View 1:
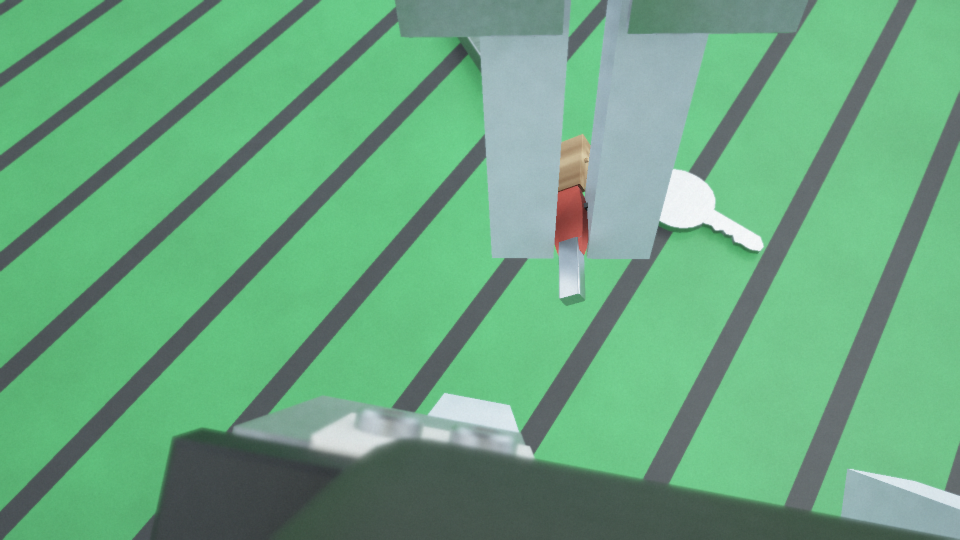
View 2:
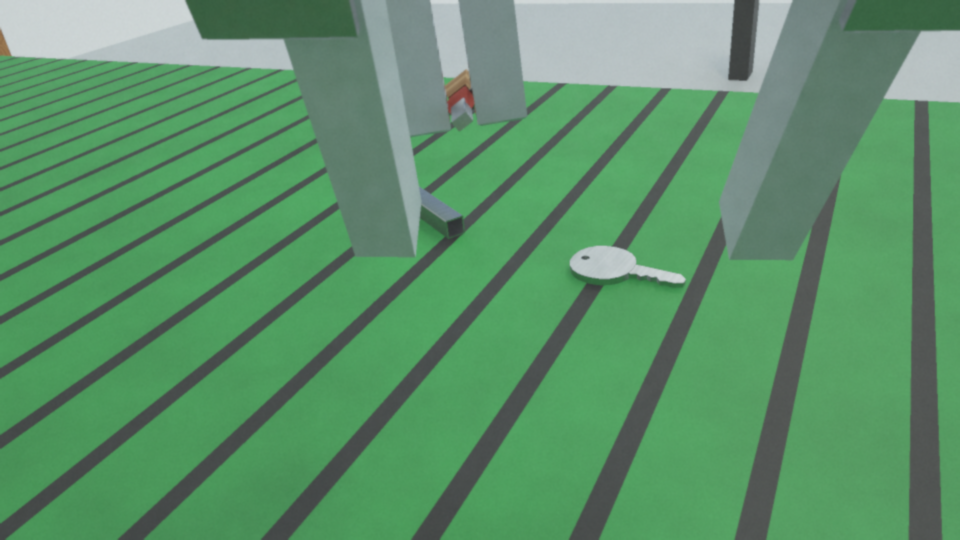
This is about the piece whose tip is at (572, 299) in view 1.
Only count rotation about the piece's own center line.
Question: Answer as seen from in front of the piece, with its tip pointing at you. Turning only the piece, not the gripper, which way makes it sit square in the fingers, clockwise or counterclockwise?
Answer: Clockwise
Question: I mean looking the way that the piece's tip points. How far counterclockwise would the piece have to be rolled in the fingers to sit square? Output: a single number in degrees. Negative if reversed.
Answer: +29.1
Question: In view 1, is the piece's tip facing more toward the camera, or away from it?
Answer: Toward
